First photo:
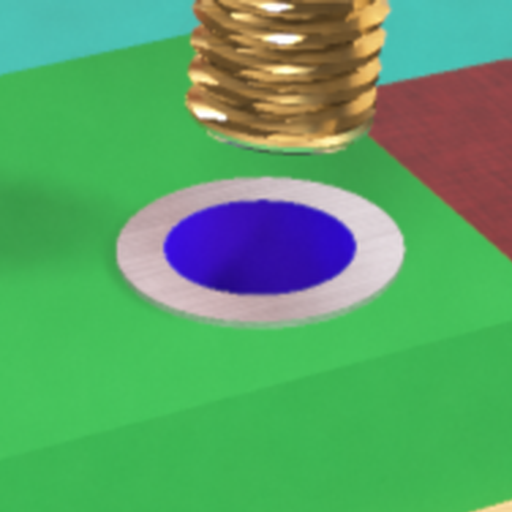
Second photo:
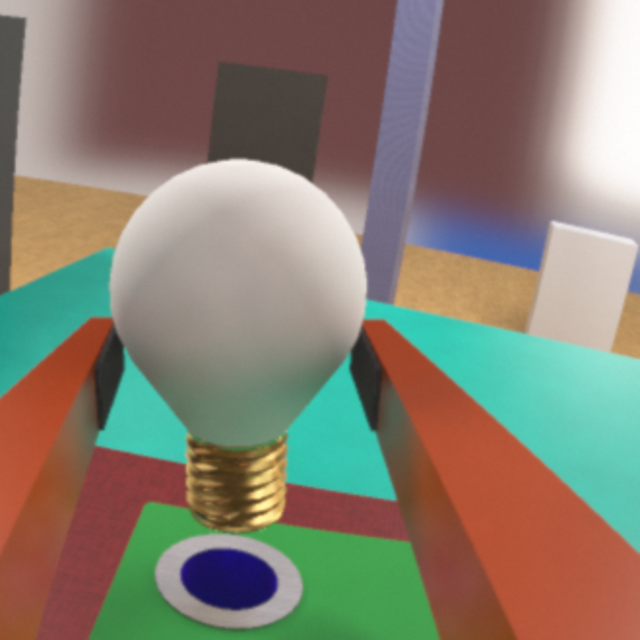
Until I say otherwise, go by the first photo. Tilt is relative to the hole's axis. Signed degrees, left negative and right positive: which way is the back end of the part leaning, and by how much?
+5°
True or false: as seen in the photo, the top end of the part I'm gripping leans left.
False
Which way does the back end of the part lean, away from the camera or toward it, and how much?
Away from the camera, 4 degrees.
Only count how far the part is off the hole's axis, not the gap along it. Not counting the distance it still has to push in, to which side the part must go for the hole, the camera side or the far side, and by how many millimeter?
To the far side, 2.7 mm.
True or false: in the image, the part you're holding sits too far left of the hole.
False
